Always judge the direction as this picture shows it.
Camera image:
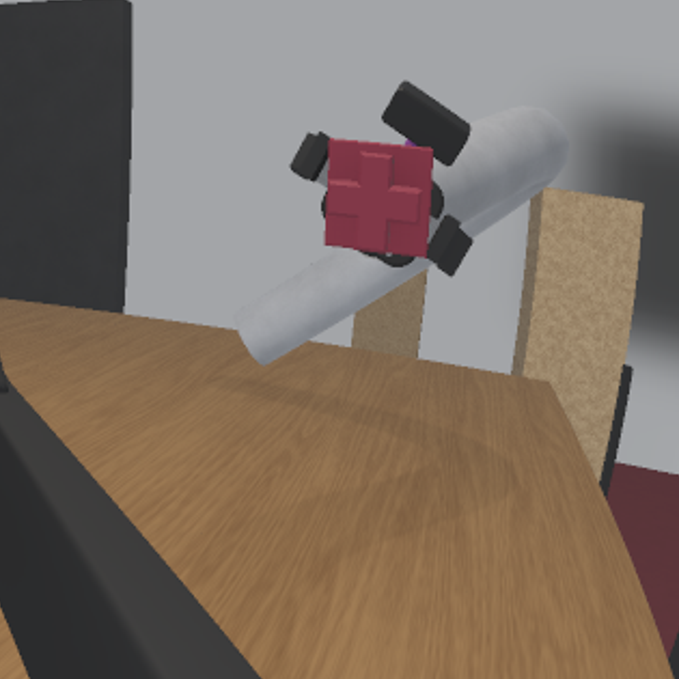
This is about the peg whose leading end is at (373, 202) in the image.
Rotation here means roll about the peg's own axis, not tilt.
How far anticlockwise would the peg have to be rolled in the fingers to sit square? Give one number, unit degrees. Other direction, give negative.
-26
